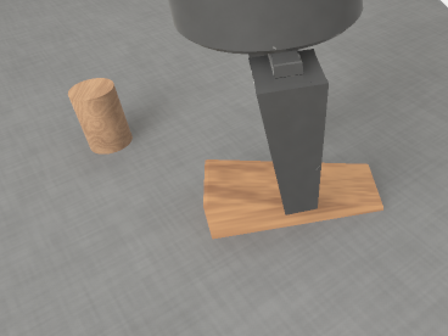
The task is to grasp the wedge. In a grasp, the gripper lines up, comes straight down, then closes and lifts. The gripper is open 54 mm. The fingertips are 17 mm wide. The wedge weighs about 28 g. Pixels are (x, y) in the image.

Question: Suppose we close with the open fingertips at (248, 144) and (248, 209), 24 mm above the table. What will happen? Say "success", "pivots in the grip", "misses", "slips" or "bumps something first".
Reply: misses
